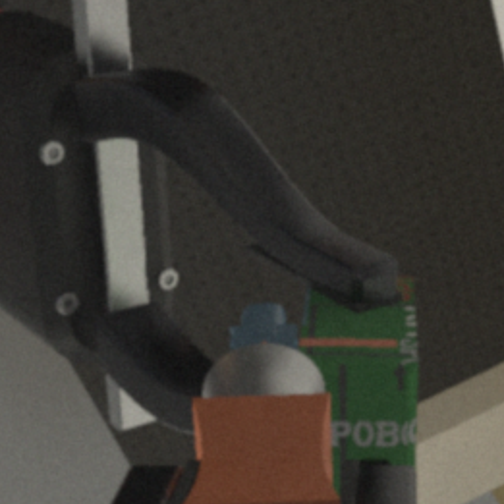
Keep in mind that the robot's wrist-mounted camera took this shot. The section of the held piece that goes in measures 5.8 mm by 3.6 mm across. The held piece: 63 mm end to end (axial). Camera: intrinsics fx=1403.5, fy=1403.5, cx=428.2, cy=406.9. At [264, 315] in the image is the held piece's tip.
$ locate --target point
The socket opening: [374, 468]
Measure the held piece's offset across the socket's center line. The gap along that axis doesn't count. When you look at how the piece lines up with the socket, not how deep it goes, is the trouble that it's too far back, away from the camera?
No
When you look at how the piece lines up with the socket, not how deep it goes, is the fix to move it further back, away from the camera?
Yes
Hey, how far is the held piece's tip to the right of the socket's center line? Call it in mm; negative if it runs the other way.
-18
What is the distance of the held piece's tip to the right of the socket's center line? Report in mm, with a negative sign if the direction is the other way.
-18
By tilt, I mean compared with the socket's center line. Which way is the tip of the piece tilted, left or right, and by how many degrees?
Left, 4 degrees
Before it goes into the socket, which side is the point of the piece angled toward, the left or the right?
It's angled toward the left.
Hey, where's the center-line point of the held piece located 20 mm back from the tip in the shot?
[264, 378]
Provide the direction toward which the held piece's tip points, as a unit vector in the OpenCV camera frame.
[-0.11, -0.45, 0.89]
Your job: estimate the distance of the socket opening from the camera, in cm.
22.1 cm
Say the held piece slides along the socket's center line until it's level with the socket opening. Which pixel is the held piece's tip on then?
[272, 271]
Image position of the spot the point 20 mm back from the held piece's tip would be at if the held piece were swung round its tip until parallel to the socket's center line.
[252, 379]
